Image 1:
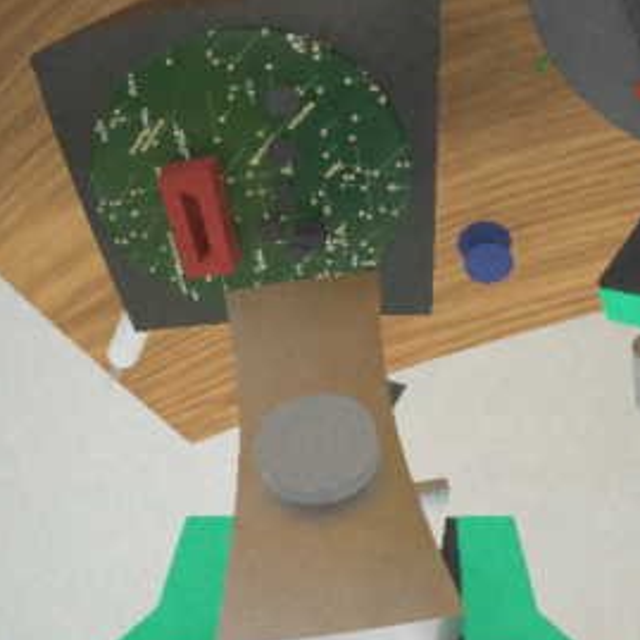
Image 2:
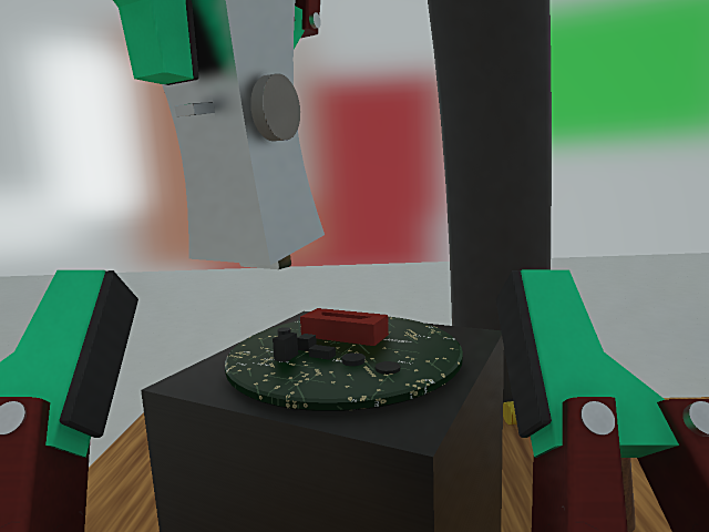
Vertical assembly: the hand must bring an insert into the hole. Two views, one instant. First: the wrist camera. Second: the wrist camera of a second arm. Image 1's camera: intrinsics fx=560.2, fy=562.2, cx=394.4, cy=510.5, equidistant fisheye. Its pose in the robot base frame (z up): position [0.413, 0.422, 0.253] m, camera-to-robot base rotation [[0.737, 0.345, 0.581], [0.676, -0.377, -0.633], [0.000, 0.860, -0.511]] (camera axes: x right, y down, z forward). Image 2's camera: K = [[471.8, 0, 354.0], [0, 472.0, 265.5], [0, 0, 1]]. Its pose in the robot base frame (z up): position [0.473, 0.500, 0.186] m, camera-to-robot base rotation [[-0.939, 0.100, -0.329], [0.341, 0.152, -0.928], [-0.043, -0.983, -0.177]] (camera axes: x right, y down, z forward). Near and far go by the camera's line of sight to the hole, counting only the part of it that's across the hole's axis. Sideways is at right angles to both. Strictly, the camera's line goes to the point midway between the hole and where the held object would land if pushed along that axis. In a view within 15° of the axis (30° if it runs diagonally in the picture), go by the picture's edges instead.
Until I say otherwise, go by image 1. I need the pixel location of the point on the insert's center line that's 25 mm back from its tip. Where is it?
[316, 405]

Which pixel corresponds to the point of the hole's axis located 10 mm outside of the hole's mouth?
[185, 249]

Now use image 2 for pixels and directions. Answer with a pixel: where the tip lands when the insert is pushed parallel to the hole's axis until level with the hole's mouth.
[268, 335]

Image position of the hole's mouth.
[343, 315]

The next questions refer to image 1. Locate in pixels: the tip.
[308, 320]

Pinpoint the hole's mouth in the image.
[197, 227]

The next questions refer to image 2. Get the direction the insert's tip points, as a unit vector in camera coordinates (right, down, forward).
[0.10, 0.94, 0.33]

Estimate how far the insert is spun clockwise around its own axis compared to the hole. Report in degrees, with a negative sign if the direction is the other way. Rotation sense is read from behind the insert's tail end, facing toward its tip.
+1

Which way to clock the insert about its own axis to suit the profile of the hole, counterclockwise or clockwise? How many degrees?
1 deg counterclockwise

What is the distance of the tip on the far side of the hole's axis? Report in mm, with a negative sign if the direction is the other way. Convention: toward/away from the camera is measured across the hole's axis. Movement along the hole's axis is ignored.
-16

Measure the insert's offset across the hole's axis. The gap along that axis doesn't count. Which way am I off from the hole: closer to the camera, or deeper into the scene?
Closer to the camera.

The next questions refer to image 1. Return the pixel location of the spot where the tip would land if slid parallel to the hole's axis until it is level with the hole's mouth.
[318, 261]

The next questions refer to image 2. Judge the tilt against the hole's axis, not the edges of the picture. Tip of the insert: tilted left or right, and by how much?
Right by 4°

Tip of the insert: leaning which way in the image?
Right

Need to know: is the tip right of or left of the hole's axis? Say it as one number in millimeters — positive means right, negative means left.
-26

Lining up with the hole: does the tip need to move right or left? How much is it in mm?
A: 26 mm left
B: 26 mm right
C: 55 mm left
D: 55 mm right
B

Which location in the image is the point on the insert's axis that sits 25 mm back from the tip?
[248, 187]

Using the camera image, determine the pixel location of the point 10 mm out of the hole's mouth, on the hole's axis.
[342, 288]

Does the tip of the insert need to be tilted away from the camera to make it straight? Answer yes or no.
no

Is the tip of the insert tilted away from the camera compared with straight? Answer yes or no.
yes

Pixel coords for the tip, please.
[262, 266]
